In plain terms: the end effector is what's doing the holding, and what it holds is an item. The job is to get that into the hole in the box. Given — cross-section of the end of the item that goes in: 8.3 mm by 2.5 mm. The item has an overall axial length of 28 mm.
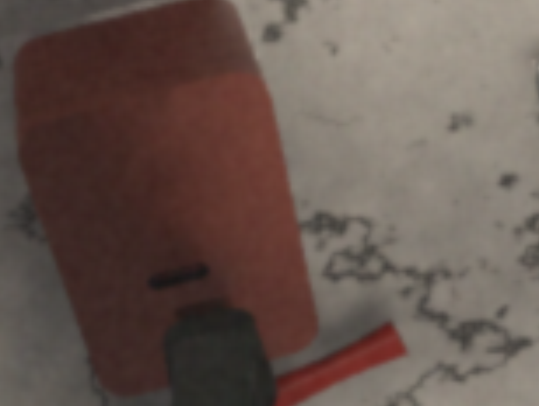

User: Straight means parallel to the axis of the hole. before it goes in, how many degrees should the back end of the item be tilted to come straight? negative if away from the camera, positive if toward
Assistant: -12°
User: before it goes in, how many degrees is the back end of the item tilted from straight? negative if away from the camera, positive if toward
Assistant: +12°
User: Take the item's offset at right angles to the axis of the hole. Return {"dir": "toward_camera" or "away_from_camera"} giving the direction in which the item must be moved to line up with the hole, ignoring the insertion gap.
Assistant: {"dir": "toward_camera"}
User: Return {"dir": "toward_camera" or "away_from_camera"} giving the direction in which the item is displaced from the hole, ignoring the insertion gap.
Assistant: {"dir": "away_from_camera"}
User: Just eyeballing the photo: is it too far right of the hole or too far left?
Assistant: It's too far right.
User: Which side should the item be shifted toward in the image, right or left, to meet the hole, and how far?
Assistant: Left, 2 mm
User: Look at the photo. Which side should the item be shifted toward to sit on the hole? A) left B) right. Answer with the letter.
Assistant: A
